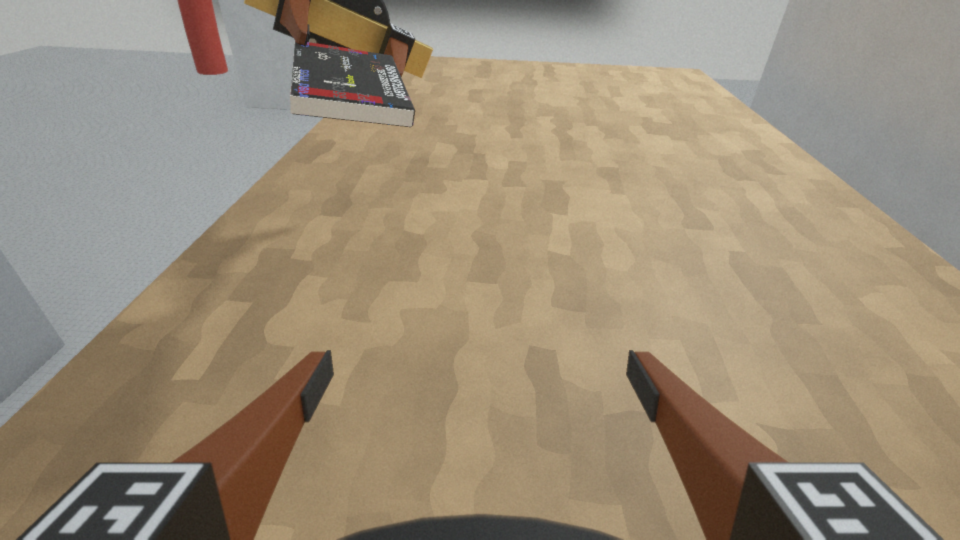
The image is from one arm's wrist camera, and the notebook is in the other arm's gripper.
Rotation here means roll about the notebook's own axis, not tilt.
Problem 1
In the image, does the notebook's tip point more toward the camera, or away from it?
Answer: toward
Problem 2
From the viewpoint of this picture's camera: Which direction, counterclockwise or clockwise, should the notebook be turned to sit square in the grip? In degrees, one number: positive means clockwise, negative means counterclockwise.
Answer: 14
